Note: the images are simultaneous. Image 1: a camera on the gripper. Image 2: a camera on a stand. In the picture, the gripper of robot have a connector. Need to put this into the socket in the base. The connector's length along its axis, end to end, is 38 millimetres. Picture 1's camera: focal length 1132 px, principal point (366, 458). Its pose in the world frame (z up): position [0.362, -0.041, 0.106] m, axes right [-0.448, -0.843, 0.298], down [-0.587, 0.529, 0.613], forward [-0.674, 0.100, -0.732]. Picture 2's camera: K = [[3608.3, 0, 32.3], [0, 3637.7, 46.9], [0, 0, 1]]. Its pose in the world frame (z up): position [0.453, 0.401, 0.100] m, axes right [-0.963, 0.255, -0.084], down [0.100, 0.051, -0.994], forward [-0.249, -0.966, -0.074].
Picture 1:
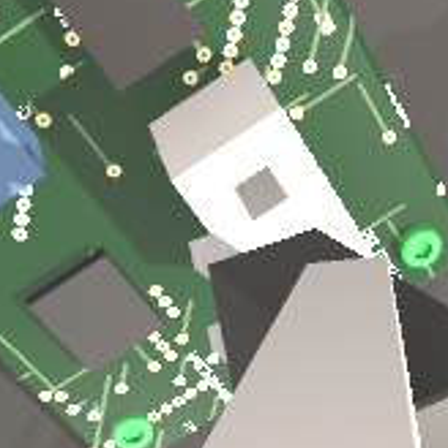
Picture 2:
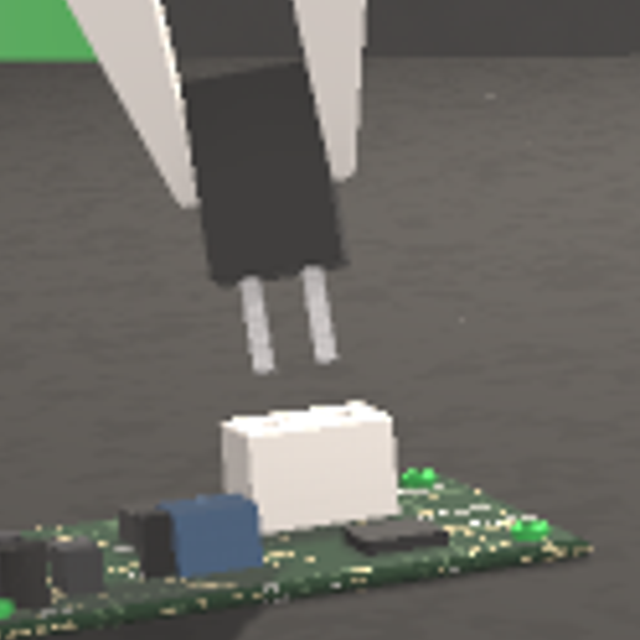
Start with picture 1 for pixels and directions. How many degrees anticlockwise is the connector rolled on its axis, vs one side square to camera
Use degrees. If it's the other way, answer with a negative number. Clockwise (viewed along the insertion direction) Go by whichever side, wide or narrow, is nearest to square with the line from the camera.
-36
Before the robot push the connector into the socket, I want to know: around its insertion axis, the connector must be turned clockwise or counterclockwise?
Counterclockwise
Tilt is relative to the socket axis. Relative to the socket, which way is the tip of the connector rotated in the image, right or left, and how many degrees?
Left, 16 degrees
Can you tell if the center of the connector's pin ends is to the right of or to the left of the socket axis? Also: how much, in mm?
Left, 8.0 mm
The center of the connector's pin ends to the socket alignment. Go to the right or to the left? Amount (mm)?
Right, 8.0 mm
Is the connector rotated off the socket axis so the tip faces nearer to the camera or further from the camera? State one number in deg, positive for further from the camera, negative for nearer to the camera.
3
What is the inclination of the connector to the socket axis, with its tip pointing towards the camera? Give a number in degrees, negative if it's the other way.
-3
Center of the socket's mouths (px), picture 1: (283, 228)
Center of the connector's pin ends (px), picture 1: (213, 293)
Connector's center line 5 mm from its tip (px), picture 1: (239, 314)
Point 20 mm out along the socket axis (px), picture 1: (345, 345)
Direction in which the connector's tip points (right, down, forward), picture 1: [-0.52, -0.45, 0.73]
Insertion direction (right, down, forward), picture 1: [-0.30, -0.61, 0.73]
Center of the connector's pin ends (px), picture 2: (296, 367)
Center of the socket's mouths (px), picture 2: (305, 418)
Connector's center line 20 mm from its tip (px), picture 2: (271, 210)
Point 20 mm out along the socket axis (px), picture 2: (293, 263)
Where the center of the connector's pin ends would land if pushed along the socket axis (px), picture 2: (301, 430)
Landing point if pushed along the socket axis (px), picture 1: (195, 248)
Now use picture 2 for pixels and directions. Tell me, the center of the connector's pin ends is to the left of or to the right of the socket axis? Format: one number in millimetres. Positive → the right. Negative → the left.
-0.6
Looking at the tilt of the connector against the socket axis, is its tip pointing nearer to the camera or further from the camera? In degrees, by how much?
Nearer, 15 degrees
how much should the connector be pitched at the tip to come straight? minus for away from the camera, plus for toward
-15°
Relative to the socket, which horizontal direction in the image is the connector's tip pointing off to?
Right
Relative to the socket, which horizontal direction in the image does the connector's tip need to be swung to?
Left
